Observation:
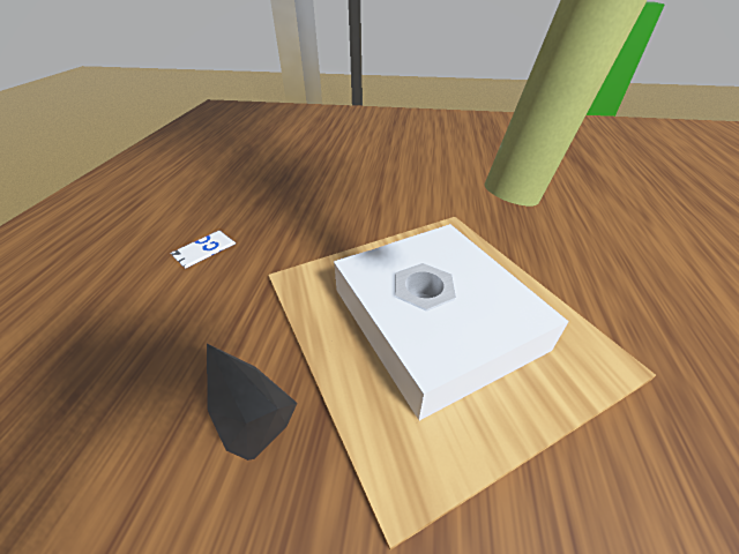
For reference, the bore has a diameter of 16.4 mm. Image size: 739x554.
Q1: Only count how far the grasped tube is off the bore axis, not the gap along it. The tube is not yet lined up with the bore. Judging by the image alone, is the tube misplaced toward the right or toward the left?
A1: Toward the right
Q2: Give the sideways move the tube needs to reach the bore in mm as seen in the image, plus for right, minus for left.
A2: -21.8 mm
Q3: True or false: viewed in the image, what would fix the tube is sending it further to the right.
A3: False
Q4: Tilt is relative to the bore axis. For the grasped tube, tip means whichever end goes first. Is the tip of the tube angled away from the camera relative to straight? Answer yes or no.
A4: no
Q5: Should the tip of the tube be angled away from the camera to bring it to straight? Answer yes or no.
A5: yes
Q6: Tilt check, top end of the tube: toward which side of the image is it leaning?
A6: Right
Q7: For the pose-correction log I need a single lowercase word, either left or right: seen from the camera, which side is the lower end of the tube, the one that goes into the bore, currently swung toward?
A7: left
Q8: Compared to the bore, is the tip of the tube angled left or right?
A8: Left.
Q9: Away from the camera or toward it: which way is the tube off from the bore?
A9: toward
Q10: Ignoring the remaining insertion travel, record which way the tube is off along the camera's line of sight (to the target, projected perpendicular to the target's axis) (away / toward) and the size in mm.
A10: Toward, 14.4 mm
